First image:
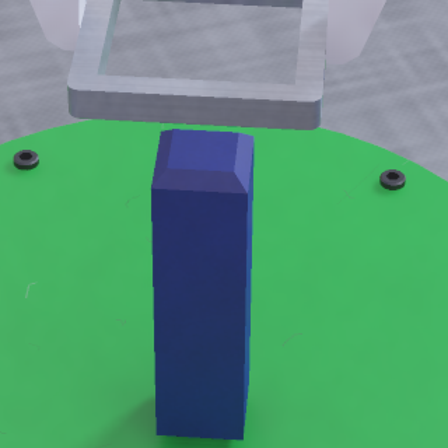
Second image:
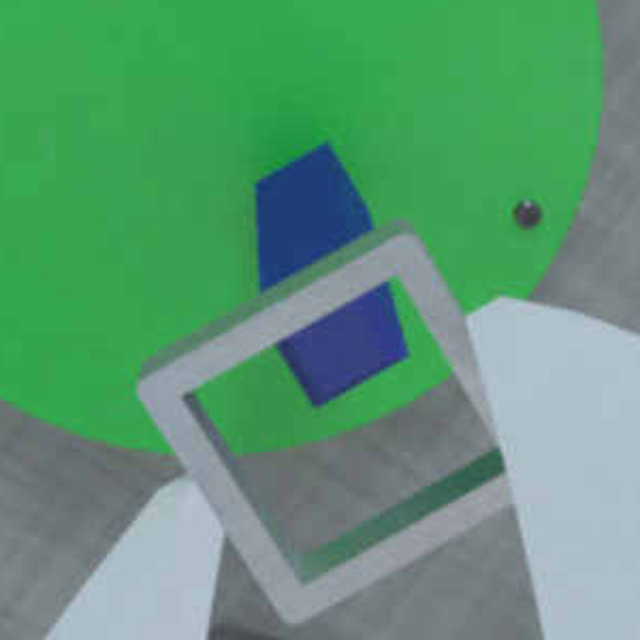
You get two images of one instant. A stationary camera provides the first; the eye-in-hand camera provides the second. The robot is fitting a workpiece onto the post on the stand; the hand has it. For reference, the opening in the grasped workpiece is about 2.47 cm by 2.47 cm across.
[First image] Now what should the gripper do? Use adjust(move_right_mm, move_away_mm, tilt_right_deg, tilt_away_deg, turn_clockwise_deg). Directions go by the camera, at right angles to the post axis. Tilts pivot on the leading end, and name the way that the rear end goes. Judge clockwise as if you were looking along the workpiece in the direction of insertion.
adjust(-0.1, -0.9, 0, 0, 0)
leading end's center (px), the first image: [204, 54]
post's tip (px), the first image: [203, 150]
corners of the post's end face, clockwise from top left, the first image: [173, 128], [239, 132], [234, 171], [167, 168]
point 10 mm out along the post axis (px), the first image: [203, 88]
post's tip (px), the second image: [337, 347]
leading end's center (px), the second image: [344, 409]
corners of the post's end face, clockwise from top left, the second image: [284, 336], [352, 297], [389, 359], [322, 397]
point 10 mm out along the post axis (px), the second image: [344, 392]
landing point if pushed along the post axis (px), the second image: [334, 341]
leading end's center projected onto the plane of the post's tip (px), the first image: [204, 146]
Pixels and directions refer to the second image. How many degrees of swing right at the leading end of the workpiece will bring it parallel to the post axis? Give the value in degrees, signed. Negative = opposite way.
-0.1
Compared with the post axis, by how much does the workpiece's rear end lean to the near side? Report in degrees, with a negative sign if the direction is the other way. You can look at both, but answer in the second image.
0.0
